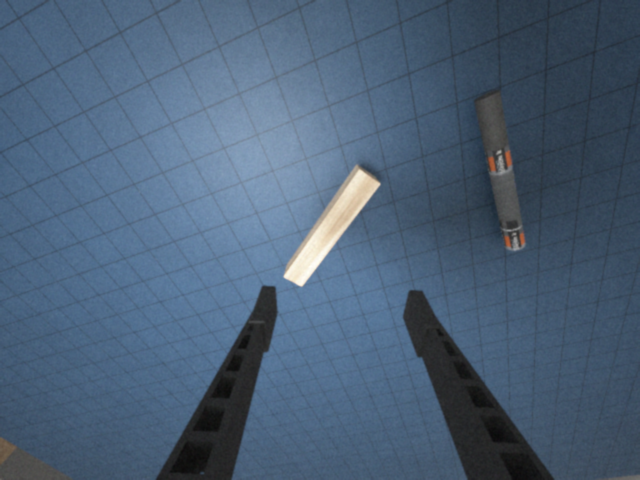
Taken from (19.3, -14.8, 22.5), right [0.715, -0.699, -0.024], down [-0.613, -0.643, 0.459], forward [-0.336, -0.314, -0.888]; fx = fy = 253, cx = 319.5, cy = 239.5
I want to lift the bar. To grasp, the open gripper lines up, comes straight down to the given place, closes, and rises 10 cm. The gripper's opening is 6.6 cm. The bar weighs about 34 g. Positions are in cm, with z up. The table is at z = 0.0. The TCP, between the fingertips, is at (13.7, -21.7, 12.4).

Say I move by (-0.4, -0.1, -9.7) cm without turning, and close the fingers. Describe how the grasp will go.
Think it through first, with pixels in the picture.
Open fingertips: (294, 227) and (371, 229)
Their height above the table: 2.7 cm
Way in: clear.
Between the pads: nothing. They close 0.5 cm short of it.
Answer: The fingers miss it, and close on air.
